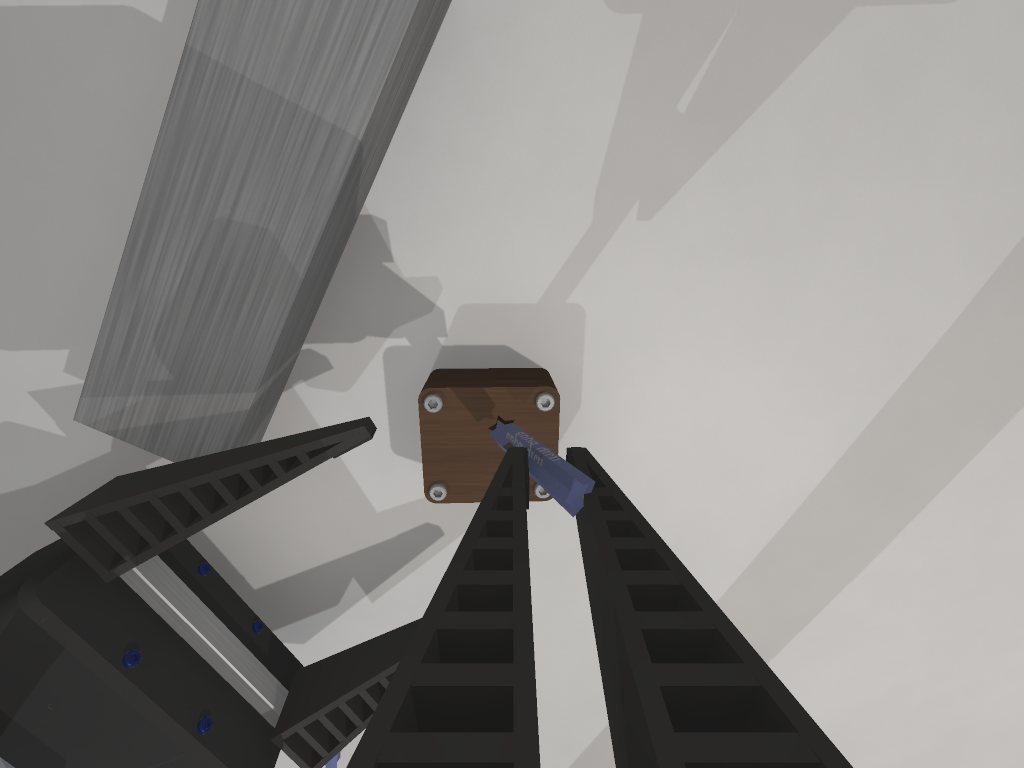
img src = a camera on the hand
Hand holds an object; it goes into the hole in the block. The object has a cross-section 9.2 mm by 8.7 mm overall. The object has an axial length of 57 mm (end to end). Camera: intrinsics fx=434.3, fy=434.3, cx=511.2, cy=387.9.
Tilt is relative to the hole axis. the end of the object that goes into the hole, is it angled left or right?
left
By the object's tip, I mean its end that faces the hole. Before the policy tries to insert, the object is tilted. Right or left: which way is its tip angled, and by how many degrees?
Left, 16 degrees
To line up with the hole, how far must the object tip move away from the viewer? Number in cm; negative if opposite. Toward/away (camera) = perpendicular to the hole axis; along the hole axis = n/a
0.30
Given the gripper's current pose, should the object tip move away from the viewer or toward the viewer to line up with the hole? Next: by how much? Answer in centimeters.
Away, 0.30 cm
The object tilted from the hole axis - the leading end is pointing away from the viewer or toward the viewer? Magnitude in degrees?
Away, 7°
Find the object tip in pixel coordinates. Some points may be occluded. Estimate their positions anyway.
(502, 432)
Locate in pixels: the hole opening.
(502, 428)
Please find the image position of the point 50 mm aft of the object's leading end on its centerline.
(565, 484)
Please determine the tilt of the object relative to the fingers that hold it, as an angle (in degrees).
25°
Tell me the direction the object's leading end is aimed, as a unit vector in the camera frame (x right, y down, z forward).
[-0.31, -0.15, 0.94]
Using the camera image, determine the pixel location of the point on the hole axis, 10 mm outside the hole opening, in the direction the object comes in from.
(503, 439)
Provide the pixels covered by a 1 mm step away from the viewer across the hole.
2.5
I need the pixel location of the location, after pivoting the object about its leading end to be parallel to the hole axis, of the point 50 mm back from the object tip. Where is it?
(506, 517)
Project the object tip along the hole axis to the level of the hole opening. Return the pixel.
(501, 420)
